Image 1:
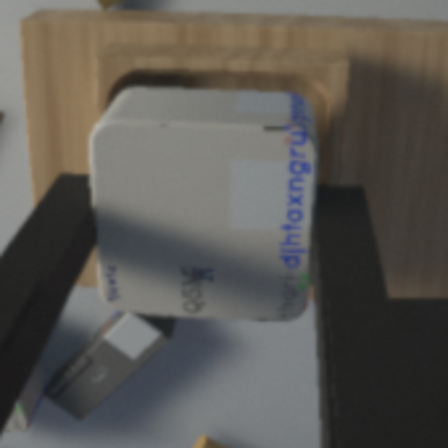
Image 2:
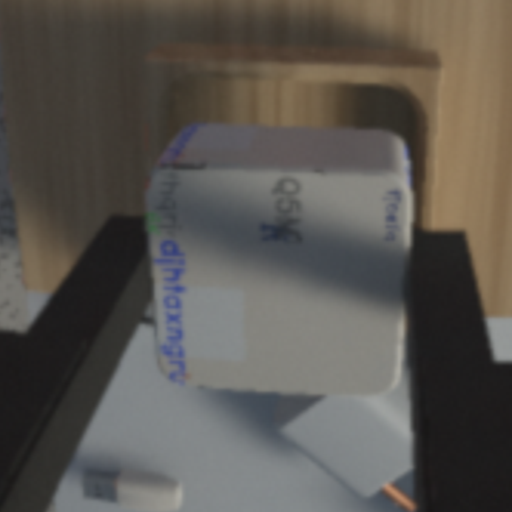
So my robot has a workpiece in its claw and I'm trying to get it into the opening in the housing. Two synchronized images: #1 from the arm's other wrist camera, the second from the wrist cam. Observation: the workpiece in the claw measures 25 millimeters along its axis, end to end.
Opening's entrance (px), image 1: (219, 179)
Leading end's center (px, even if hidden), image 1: (212, 182)
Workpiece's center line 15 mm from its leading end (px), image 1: (206, 208)
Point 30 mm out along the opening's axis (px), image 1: (207, 232)
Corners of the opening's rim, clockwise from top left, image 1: (112, 74), (330, 81), (318, 273), (120, 263)
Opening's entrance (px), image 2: (289, 203)
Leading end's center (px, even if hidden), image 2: (289, 233)
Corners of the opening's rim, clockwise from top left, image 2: (163, 79), (420, 87), (407, 316), (174, 304)
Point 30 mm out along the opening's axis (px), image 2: (274, 263)
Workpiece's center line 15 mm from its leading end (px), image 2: (281, 264)
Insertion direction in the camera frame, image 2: [0.07, -0.27, 0.96]
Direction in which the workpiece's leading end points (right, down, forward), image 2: [0.07, -0.27, 0.96]
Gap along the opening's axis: 9.2 mm
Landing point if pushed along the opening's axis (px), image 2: (293, 216)
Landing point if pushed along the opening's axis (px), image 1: (216, 168)
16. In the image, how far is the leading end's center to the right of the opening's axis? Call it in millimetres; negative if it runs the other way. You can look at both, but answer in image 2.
1.5
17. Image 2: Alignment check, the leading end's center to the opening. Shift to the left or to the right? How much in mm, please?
1.5 mm left
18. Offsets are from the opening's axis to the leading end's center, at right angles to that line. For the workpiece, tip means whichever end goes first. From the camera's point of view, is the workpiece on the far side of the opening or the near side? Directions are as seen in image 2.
The far side
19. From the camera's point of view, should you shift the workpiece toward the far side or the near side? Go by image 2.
The near side
